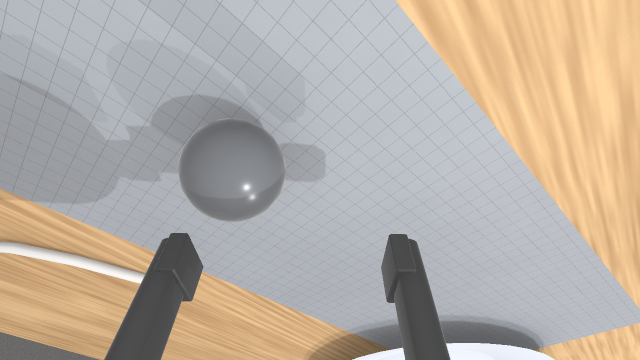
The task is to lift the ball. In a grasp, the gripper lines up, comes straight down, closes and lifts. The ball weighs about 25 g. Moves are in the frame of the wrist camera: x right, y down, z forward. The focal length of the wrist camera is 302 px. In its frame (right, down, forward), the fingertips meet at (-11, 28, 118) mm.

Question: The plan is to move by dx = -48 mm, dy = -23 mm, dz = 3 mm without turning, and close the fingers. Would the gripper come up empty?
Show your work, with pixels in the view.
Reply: Open fingertips: (79, 191) and (261, 192)
Their height above the table: 32 mm
Way in: a finger hits the ball at (259, 200).
Answer: Yes

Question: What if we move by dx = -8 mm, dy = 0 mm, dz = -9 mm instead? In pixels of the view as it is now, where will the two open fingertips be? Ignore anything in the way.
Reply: (163, 256) and (367, 257)

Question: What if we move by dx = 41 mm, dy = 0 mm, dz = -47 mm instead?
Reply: (290, 297) and (602, 298)
